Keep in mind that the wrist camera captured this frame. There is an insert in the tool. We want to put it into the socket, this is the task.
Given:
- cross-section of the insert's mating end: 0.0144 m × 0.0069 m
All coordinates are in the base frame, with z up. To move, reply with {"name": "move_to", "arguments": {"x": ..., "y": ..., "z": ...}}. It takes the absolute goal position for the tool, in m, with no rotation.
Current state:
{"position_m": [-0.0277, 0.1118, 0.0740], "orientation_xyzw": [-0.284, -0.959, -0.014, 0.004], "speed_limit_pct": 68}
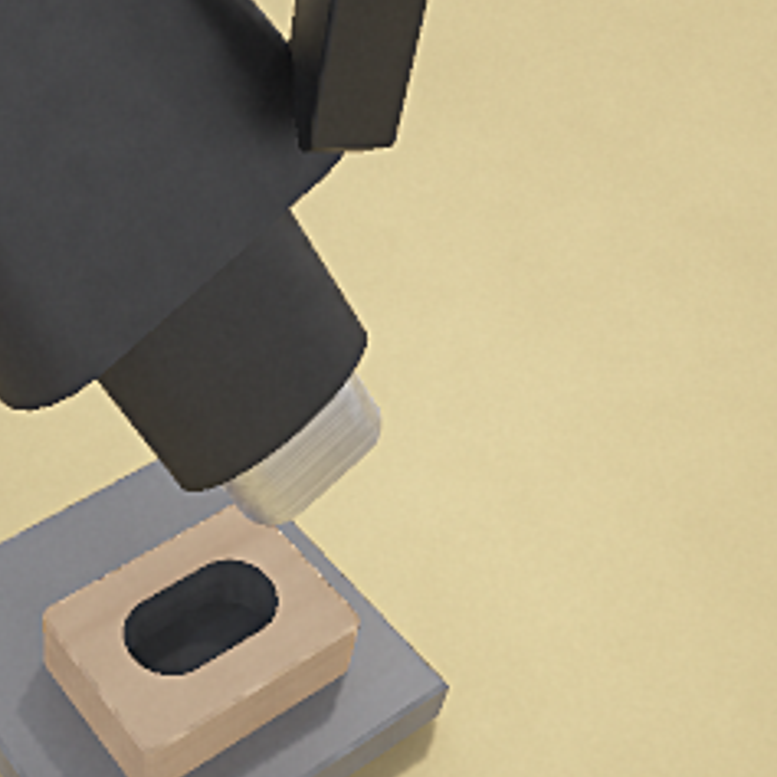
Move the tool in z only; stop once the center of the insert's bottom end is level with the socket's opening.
{"name": "move_to", "arguments": {"x": -0.0277, "y": 0.1118, "z": 0.0490}}
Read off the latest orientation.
[-0.284, -0.959, -0.014, 0.004]
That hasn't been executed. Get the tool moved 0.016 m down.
{"name": "move_to", "arguments": {"x": -0.0277, "y": 0.1118, "z": 0.0580}}
